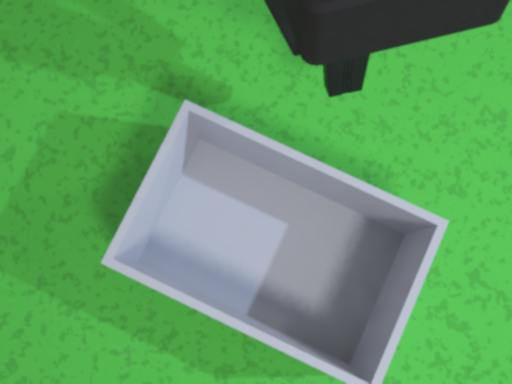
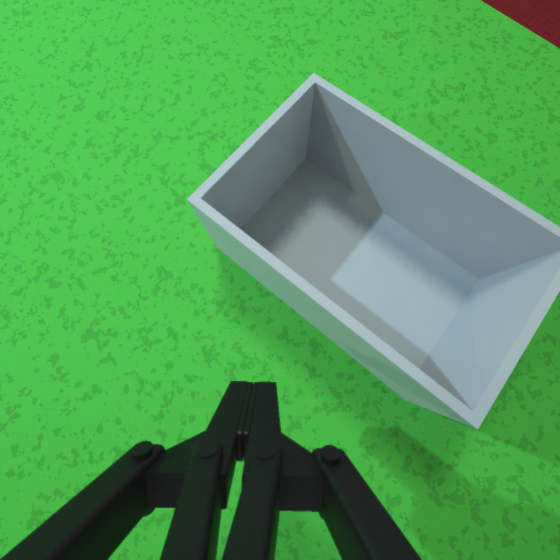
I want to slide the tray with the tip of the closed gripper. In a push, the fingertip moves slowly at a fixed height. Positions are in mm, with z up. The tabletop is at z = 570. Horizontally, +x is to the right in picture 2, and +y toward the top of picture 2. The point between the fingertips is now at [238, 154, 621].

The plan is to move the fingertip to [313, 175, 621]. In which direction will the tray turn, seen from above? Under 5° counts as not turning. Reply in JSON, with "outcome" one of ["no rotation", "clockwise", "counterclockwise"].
{"outcome": "counterclockwise"}
